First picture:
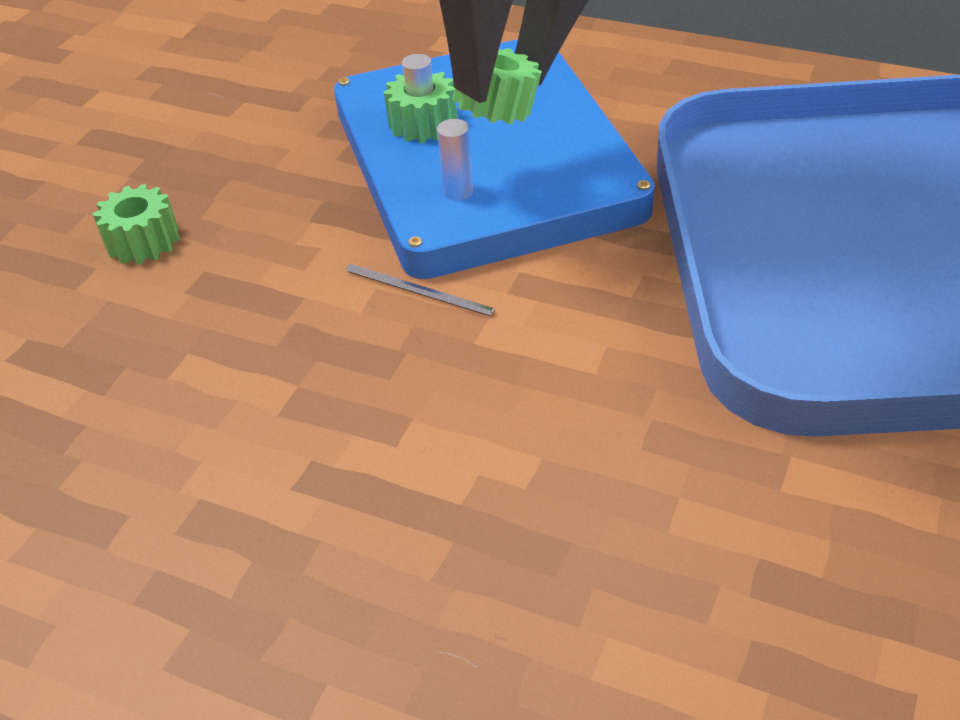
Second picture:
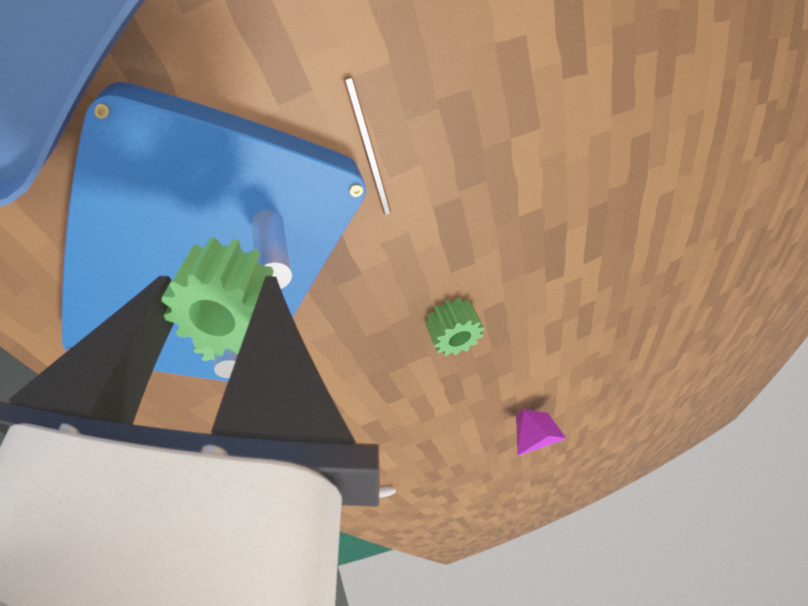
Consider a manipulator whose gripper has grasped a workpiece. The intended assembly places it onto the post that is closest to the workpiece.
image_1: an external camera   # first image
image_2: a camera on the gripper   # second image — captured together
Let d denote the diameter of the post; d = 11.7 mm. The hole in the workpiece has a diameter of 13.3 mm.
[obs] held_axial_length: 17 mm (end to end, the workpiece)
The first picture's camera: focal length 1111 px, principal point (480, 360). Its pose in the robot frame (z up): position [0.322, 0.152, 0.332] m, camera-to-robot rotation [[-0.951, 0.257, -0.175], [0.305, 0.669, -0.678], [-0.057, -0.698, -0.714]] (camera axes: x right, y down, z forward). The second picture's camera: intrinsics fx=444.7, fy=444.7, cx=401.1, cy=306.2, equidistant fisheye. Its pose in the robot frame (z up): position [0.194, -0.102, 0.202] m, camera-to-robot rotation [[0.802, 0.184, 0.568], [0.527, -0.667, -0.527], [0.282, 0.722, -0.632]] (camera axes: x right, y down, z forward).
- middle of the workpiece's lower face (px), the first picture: (491, 105)
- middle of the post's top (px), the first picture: (452, 127)
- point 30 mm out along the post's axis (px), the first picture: (446, 55)
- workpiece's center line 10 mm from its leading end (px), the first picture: (497, 80)
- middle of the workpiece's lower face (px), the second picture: (229, 278)
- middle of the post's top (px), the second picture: (273, 277)
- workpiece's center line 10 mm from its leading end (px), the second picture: (219, 301)
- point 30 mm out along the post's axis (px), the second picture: (283, 351)
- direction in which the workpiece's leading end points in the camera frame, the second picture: [0.00, -0.67, 0.74]
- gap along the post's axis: 6.5 mm
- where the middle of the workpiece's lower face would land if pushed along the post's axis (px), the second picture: (229, 264)
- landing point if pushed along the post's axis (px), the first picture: (492, 120)
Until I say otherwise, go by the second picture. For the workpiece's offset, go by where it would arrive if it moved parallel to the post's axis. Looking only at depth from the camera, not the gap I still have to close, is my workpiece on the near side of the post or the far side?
It's on the near side.
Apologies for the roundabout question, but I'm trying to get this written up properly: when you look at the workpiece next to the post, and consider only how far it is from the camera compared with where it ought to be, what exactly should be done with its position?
Move it farther from the camera
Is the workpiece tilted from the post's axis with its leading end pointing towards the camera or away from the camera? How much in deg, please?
4° away
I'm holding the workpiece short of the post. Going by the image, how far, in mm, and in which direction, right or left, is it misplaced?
13.7 mm, left
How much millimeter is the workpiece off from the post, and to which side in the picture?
13.7 mm to the left
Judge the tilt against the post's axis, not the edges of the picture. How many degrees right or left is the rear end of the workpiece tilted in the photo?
17° left.
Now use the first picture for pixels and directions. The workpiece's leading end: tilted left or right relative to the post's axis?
left
